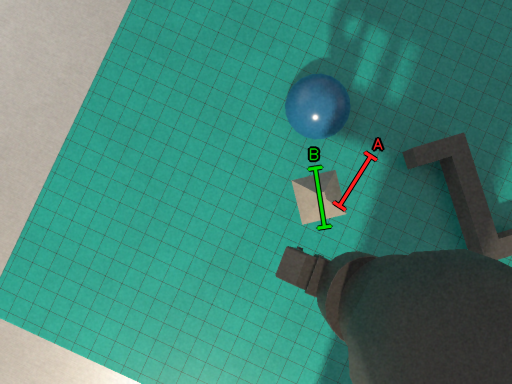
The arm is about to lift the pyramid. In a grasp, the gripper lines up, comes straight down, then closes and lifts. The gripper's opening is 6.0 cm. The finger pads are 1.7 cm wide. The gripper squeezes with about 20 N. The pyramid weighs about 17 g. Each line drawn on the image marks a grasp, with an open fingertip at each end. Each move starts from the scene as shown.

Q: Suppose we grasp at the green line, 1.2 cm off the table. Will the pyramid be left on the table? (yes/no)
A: yes

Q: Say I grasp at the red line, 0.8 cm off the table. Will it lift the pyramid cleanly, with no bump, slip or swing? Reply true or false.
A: false
